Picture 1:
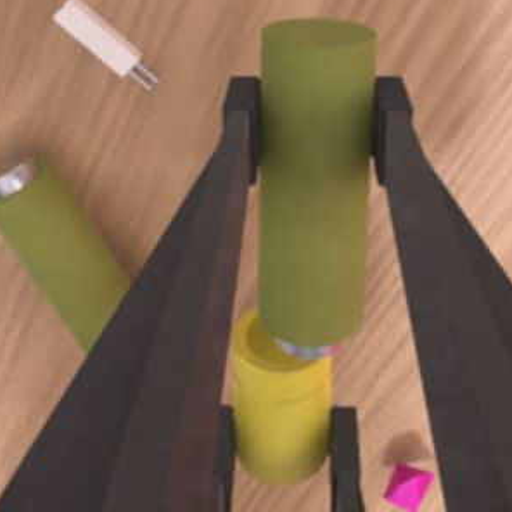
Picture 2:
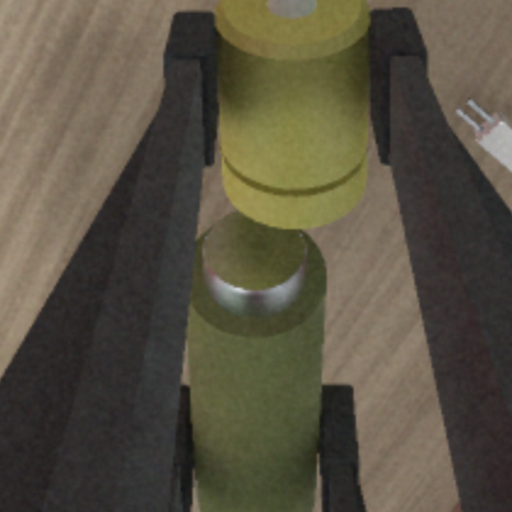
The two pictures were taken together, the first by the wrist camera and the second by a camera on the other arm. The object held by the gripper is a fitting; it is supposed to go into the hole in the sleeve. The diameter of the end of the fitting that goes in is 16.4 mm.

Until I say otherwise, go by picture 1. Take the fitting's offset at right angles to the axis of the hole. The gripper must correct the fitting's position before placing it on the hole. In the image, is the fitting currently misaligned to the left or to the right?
To the right
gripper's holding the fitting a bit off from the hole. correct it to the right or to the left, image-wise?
to the left
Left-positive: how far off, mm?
-6 mm
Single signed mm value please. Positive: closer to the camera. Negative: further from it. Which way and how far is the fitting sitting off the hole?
8
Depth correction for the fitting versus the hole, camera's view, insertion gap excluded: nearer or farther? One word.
farther
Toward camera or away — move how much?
8 mm away from the camera.
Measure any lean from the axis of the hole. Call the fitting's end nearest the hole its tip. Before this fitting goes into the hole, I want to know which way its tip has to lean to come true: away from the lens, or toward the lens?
Away from the lens
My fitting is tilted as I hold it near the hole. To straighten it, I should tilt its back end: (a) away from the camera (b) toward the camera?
b
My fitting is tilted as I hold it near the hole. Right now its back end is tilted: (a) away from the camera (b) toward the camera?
a
